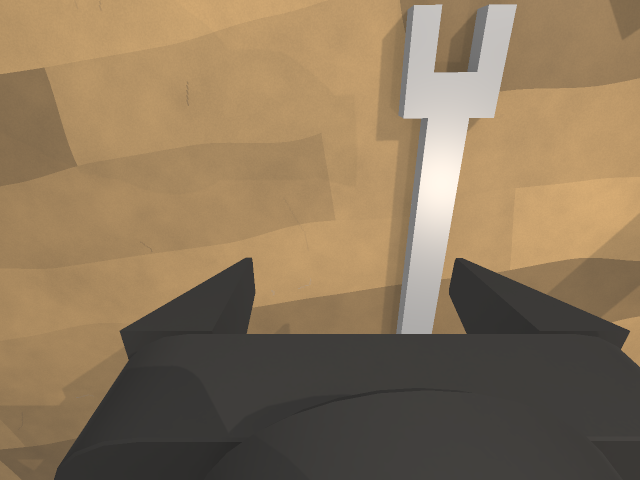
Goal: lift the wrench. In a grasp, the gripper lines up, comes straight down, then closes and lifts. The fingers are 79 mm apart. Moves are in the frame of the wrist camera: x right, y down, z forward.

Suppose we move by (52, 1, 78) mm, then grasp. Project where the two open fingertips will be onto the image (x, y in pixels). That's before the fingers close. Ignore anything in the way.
(361, 263) and (487, 263)

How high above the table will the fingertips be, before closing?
8 mm

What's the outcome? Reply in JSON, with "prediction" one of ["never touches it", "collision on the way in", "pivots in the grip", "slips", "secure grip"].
{"prediction": "secure grip"}

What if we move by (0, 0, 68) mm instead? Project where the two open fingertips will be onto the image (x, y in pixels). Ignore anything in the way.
(275, 263) and (408, 263)

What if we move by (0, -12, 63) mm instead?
(274, 242) and (410, 242)
